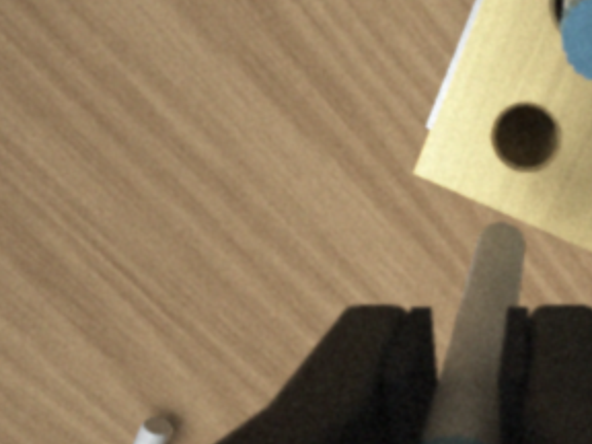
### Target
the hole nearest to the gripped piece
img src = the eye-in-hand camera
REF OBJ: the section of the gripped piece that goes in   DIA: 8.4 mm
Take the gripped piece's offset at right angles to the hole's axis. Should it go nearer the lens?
Yes
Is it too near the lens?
No
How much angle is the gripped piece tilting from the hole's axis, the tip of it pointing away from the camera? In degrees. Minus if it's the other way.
1.8
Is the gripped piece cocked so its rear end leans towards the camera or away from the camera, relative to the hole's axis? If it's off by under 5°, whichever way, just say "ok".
ok
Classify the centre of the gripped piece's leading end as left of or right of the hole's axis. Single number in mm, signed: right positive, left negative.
-2
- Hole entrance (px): (526,138)
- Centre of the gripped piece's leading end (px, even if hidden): (501,242)
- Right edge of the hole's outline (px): (557,142)
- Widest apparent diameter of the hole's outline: 63 px
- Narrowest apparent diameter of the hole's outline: 61 px
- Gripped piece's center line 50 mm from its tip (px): (473,391)
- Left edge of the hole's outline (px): (495,133)
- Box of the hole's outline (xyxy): [495, 106, 557, 168]
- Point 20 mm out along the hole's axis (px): (523,168)
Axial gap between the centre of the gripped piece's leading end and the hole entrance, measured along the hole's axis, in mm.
Can't tell exactly when looking along the axis: about 6 to 22 mm. A look from the side would help.
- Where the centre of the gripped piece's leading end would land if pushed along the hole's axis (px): (506,208)
